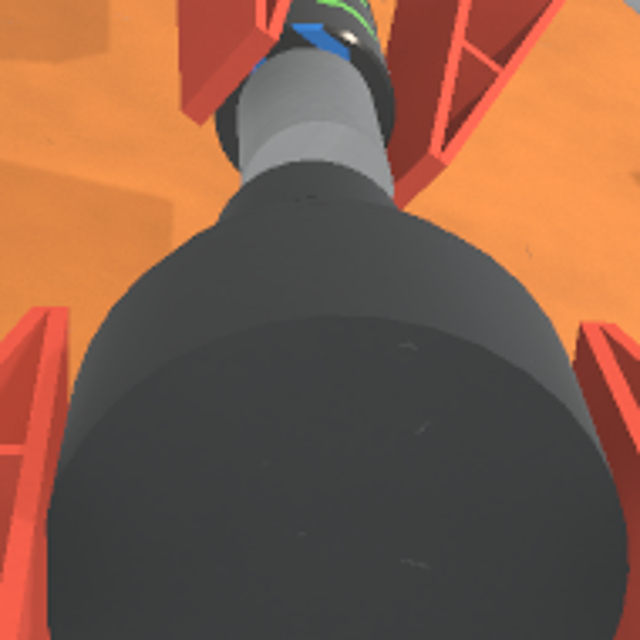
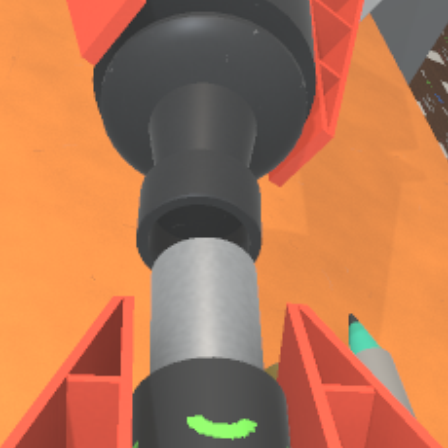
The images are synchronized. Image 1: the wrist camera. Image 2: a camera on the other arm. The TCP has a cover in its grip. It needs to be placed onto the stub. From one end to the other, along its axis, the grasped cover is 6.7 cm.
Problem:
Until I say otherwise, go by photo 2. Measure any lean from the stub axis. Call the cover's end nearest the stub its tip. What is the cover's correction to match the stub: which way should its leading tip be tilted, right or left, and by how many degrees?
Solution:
Right, 2 degrees
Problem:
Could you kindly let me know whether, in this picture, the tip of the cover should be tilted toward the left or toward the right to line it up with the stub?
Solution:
The tip should be tilted toward the right.
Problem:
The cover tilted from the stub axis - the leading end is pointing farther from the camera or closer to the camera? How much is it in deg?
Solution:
0 degrees
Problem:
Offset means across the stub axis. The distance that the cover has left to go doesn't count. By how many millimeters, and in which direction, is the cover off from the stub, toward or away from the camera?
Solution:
2.9 mm away from the camera
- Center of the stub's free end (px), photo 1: [317, 194]
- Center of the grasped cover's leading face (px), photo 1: [309, 255]
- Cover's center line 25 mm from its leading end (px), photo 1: [317, 352]
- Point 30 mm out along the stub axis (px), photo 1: [335, 308]
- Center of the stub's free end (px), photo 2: [203, 277]
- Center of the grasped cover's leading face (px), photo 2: [198, 244]
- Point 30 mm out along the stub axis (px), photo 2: [200, 160]
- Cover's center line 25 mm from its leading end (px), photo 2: [201, 151]
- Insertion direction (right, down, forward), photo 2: [0.01, 0.79, -0.62]
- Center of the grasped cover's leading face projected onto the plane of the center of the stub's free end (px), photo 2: [199, 289]
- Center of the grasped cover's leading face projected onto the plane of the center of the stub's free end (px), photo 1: [304, 216]
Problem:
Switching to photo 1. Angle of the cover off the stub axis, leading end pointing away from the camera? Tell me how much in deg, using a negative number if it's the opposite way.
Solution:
2
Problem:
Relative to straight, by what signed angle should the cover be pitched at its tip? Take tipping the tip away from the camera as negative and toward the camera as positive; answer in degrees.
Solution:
+2°
